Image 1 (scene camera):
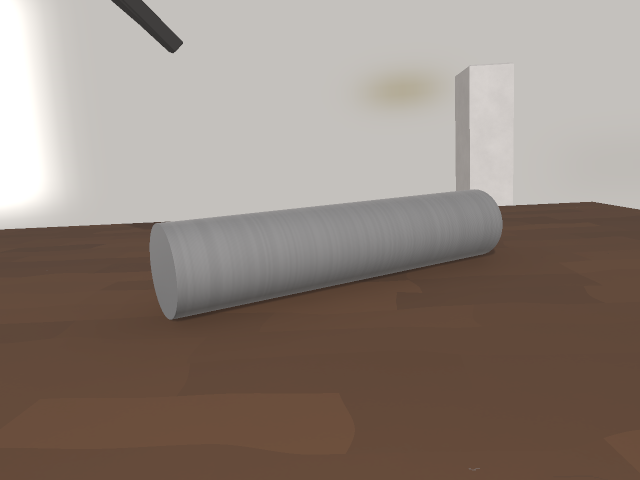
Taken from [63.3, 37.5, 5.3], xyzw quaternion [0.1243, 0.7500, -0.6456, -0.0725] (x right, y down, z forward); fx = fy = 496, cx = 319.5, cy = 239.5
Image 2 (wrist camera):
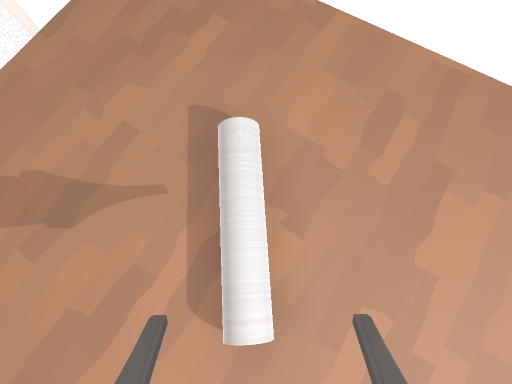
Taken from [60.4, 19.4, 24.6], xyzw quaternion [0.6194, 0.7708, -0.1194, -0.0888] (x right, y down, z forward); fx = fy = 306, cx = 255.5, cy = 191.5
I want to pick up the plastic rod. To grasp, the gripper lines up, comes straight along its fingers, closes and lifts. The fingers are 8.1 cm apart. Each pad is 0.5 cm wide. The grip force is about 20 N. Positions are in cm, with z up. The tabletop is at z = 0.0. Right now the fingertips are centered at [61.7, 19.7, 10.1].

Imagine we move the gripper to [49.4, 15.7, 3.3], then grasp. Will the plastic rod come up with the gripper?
No.

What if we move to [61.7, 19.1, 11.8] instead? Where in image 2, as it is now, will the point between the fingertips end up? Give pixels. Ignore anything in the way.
[243, 318]

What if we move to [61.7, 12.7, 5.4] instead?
[145, 282]

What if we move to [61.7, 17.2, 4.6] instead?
[220, 299]
